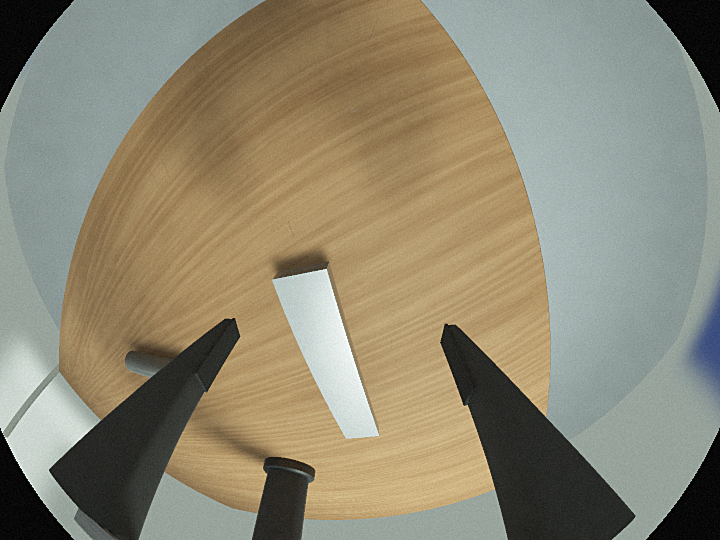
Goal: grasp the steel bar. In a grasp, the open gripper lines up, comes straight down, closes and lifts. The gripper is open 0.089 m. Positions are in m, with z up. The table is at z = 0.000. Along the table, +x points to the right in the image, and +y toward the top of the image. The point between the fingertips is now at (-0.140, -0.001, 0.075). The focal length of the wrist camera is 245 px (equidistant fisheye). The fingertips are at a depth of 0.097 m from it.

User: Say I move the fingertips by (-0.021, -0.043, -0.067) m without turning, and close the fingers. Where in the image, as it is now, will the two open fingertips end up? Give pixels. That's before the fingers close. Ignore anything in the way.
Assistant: (263, 319) and (380, 323)

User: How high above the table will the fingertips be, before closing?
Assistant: 0.008 m

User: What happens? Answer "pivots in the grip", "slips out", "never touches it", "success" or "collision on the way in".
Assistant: pivots in the grip

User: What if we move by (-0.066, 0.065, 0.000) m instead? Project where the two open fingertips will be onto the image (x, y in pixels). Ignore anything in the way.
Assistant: (113, 200) and (264, 169)

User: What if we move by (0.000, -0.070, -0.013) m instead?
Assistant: (276, 400) and (414, 405)
